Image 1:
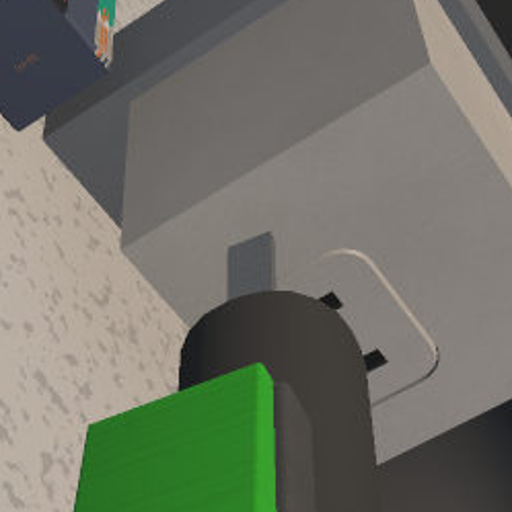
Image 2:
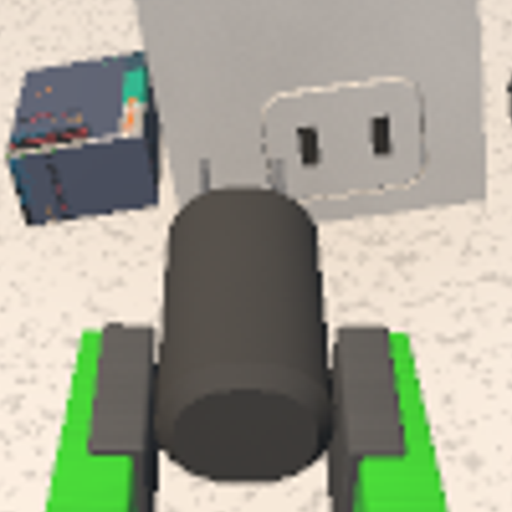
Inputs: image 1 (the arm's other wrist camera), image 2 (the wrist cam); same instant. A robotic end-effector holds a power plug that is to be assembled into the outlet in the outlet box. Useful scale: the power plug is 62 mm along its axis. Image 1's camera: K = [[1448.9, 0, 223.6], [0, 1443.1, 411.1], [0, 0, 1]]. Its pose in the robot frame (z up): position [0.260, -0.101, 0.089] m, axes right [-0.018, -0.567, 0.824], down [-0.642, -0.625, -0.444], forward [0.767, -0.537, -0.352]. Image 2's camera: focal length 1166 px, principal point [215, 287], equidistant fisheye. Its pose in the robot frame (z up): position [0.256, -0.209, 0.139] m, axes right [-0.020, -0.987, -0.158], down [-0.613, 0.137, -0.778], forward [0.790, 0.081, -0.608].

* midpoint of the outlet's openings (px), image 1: [337, 339]
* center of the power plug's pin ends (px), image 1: [270, 277]
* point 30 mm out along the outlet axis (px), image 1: [355, 477]
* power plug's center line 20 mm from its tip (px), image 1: [272, 364]
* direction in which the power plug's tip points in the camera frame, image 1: [0.01, -0.63, 0.78]
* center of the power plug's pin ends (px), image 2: [241, 173]
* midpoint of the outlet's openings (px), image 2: [345, 141]
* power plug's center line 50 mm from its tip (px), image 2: [244, 373]
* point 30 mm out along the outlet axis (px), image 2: [366, 241]
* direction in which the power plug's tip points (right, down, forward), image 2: [0.01, -0.63, 0.78]
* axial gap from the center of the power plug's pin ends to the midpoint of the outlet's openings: 5.6 mm
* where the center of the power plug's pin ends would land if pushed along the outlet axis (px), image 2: [240, 156]
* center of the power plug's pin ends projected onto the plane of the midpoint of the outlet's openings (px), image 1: [268, 254]
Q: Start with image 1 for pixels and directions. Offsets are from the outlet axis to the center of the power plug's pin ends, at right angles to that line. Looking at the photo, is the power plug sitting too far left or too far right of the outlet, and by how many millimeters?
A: Too far left, 8.6 mm
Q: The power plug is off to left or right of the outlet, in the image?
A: Left
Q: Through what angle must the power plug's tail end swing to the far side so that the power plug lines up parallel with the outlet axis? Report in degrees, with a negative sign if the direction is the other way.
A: 1
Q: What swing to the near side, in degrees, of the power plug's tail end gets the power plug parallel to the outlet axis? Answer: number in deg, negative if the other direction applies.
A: -1
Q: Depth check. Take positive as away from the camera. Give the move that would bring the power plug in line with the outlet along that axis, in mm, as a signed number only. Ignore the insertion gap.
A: +16.4
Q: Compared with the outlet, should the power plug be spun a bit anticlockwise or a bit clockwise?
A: anticlockwise
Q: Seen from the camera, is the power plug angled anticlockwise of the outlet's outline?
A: No
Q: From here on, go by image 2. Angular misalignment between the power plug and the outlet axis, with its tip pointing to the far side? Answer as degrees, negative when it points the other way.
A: -1
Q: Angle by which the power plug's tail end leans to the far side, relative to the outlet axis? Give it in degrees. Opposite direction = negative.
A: 1
